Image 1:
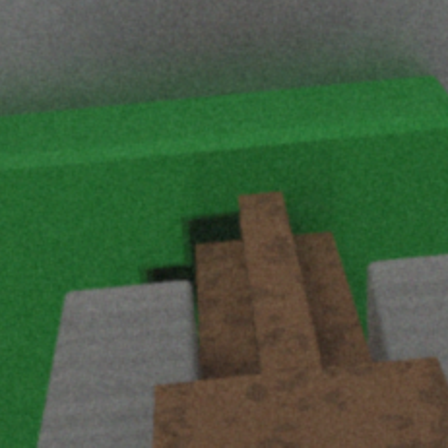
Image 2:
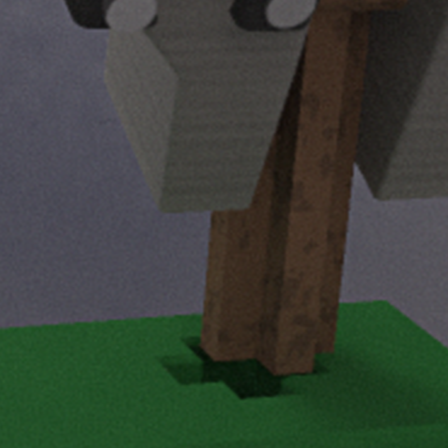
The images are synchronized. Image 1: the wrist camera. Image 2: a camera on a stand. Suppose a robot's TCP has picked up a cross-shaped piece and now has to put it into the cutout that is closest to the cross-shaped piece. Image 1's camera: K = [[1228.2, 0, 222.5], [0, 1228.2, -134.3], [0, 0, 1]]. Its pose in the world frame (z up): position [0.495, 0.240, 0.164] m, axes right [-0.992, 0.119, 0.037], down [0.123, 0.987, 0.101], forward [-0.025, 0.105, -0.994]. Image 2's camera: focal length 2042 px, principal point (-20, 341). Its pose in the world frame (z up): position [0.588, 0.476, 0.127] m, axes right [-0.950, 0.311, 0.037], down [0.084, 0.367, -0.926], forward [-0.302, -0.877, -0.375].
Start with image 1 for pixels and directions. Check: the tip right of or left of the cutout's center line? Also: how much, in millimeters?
4.4 mm right
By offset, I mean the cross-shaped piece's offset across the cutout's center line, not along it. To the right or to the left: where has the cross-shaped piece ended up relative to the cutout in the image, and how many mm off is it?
To the right, 4.4 mm
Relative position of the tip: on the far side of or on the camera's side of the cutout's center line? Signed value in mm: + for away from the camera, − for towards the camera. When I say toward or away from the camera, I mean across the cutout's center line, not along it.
-3.1
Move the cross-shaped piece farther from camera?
Yes
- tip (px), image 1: (265, 258)
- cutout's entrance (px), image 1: (226, 293)
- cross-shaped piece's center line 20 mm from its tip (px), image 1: (282, 358)
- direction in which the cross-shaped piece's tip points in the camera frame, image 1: [-0.04, -0.10, 0.99]
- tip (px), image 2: (266, 348)
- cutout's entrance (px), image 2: (242, 364)
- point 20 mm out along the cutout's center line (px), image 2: (258, 184)
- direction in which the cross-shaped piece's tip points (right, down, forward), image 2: [-0.04, 0.93, 0.37]
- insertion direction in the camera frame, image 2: [-0.04, 0.93, 0.37]
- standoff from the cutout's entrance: 0.2 mm
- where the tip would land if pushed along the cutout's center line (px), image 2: (266, 350)
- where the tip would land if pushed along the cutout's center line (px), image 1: (265, 258)
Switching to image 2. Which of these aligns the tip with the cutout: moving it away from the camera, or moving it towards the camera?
towards
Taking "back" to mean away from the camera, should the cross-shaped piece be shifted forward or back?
forward
